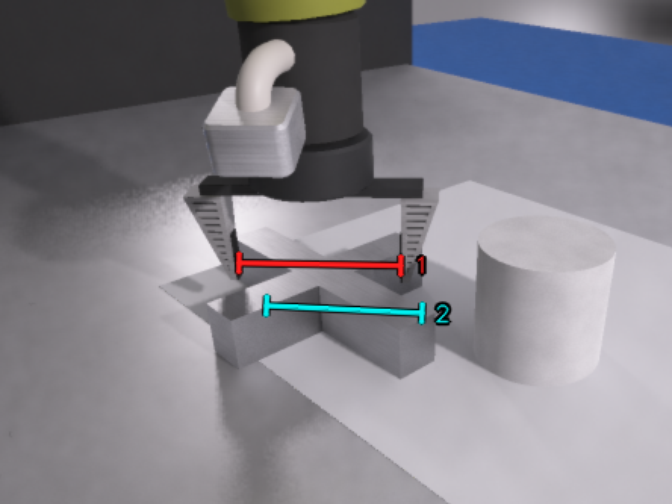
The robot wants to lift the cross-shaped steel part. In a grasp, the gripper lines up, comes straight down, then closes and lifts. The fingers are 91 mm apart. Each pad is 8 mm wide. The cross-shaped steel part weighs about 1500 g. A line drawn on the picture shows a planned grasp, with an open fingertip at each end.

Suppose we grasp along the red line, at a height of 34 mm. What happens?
The fingers miss it, and close on air.
